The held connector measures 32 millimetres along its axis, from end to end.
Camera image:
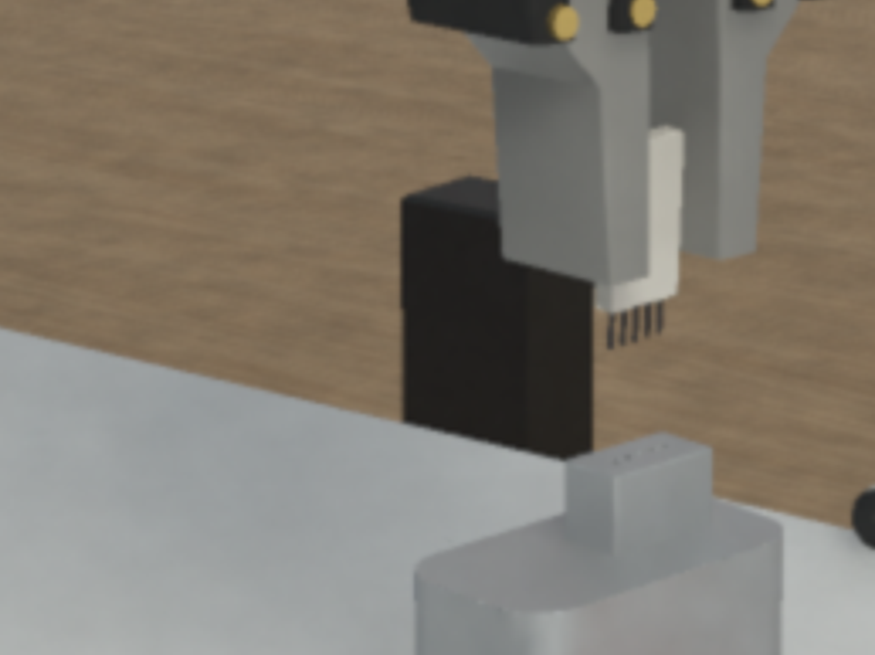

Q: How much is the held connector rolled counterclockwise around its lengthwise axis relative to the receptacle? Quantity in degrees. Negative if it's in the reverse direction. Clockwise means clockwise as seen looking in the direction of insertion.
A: -1
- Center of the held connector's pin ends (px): x=634, y=340
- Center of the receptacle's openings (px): x=639, y=453
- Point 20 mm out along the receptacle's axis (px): x=640, y=327
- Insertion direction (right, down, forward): [-0.02, 0.93, 0.36]
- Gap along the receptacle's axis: 18.2 mm
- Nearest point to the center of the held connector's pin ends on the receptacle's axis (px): x=640, y=339
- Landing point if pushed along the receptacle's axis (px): x=633, y=455
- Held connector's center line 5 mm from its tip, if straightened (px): x=635, y=308
